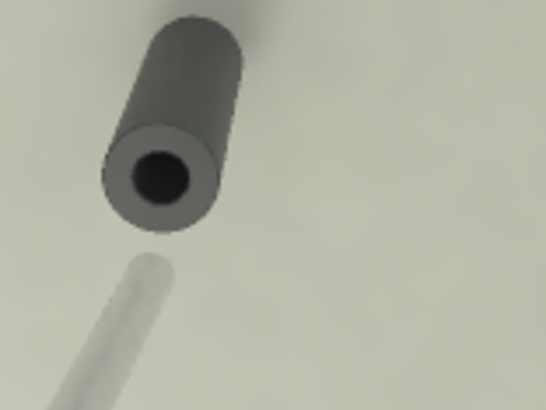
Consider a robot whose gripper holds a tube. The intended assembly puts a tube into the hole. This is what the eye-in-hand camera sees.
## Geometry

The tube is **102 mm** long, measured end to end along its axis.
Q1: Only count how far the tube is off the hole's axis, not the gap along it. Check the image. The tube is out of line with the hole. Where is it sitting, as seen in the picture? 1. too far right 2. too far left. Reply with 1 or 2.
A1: 1
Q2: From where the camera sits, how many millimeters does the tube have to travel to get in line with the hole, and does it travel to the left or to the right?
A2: 2.3 mm, to the left
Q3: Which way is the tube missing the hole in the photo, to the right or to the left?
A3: It's missing it to the right.
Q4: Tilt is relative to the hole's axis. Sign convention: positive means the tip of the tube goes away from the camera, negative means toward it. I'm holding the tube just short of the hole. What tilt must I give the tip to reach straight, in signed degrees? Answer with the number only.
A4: 2
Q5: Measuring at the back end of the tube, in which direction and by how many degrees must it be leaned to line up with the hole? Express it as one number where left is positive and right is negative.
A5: -6°
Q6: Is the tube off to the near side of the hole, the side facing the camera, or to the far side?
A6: far
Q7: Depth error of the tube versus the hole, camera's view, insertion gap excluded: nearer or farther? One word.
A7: farther
